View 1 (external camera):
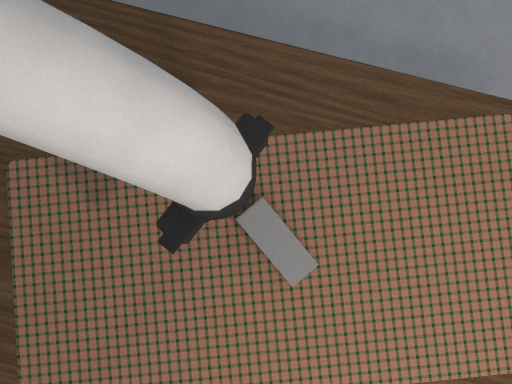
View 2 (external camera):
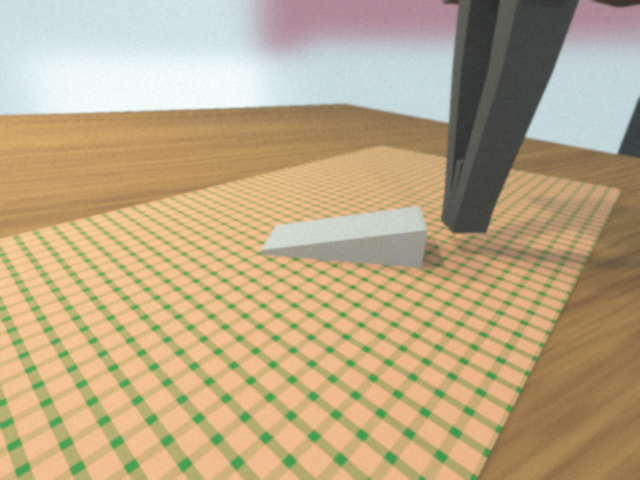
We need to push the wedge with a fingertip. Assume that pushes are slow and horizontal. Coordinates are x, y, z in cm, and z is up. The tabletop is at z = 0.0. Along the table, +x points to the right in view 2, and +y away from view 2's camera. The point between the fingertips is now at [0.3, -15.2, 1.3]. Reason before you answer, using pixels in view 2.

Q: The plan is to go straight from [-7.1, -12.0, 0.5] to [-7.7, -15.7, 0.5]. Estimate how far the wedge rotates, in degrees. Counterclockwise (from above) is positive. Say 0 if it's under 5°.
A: Center of mass: [361, 236]
Path: [331, 215] to [324, 240]
Looking along the push, its line passes 2.1 cm right of the center of mass.
Pushing on the right turns it counterclockwise.
Answer: 38
